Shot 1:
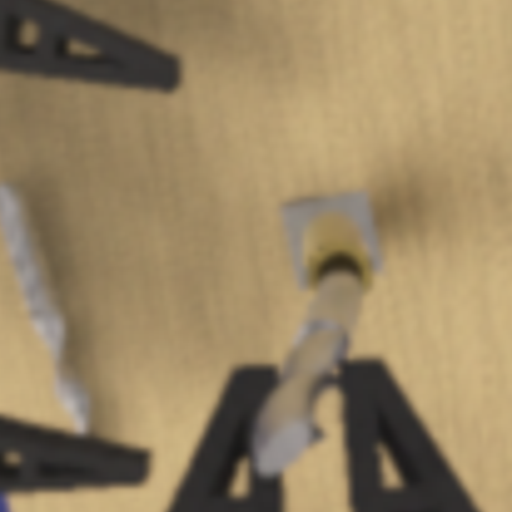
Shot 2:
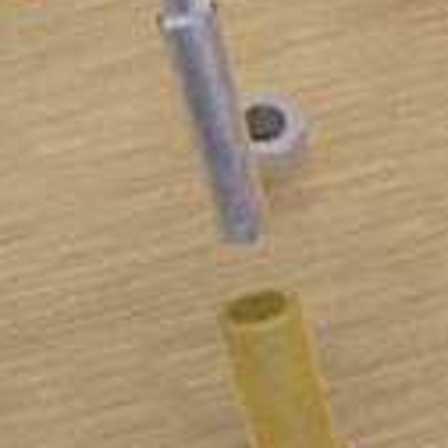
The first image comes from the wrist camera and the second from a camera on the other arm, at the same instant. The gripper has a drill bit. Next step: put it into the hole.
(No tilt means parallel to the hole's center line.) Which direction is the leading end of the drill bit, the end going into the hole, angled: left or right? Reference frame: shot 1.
right
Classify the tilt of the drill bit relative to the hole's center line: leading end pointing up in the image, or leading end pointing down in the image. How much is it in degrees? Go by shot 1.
0°
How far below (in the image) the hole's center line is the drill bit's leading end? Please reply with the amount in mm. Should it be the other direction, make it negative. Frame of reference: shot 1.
0.6
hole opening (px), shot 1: (339, 275)
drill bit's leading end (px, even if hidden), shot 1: (340, 293)
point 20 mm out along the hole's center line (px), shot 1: (346, 306)
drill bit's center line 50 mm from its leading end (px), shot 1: (301, 402)
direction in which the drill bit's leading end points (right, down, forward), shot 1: [0.13, 0.04, 0.99]
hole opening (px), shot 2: (258, 306)
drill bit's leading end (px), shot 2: (243, 232)
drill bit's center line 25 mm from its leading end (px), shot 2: (193, 40)
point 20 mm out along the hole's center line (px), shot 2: (218, 156)
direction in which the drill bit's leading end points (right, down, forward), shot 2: [0.19, 0.89, 0.42]
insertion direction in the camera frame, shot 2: [0.21, 0.93, 0.30]
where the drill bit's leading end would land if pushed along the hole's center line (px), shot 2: (262, 306)
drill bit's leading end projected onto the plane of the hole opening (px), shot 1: (337, 278)
